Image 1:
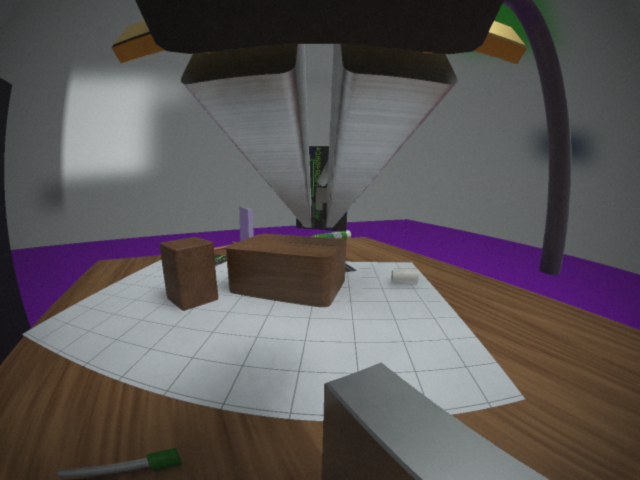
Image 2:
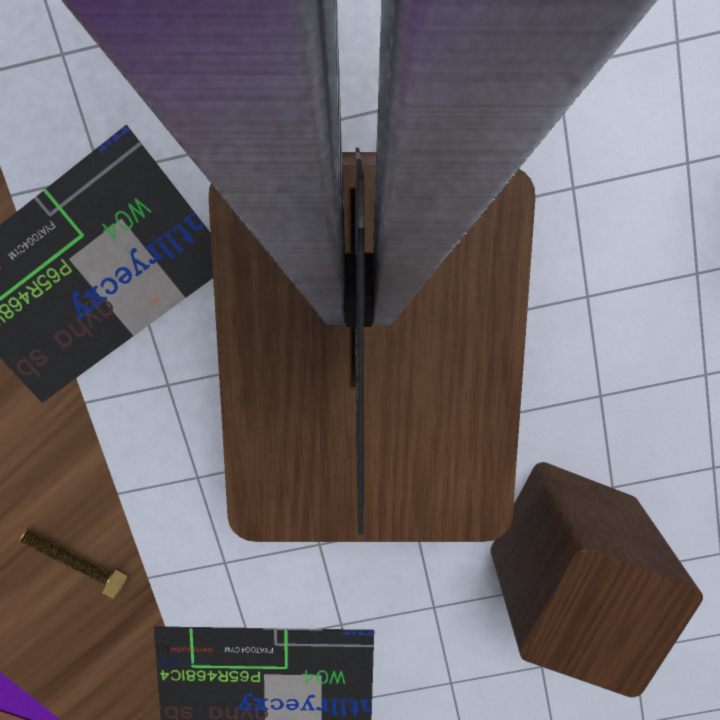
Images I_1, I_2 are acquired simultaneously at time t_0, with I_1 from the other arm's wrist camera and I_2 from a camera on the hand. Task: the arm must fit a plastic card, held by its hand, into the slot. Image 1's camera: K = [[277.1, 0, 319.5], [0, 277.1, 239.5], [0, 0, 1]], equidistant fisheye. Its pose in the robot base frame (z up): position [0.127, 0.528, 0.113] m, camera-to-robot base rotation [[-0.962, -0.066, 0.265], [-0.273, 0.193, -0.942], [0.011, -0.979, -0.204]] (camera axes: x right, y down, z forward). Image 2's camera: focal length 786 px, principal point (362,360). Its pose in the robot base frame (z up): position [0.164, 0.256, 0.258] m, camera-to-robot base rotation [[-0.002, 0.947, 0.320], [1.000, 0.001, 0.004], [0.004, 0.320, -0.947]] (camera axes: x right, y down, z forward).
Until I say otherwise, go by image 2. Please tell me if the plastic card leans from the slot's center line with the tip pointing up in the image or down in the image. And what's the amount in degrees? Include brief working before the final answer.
Tip at (357,260)
50 mm back along its center line: (358,309)
If it were straight, that would be at (356,312)
The difference has a component of 3.7 px up in the image
At about 5.14 px/mm, that's 3.7 / 5.14 = 0.7 mm
Its rear end leans asin(0.7 / 50) = 1° that way, so its tip points down in the image
Answer: 1 deg down
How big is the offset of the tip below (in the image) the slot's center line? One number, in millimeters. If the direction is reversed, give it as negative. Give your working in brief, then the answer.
Tip at (357,260), slot at (355,293)
Gap along the axis ≈ 15.9 mm
Pushed straight in, it lands at (357,248)
Its miss has a component of 44.8 px up in the image
Scale that way ≈ 3.64 px/mm
Offset = 44.8 / 3.64 = 12.3 mm
Answer: -12.3
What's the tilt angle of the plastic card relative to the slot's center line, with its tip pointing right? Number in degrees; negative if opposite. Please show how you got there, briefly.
Tip at (357,260)
50 mm back along its center line: (358,309)
If it were straight, that would be at (356,312)
The difference has a component of 2.3 px right
At about 5.31 px/mm, that's 2.3 / 5.31 = 0.4 mm
Its rear end leans asin(0.4 / 50) = 0° that way
Answer: 0
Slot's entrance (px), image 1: (309,243)
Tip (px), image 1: (320,229)
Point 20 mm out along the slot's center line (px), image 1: (309,225)
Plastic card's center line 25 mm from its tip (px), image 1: (321,205)
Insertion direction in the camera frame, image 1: [-0.01, 0.98, 0.20]
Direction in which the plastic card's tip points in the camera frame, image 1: [-0.02, 0.98, 0.22]
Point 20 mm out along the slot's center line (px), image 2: (355,312)
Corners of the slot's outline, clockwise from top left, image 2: (350,189), (360,189), (359,388), (351,388)
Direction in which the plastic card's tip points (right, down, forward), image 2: [-0.01, -0.31, 0.95]
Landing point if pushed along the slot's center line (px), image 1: (320,244)
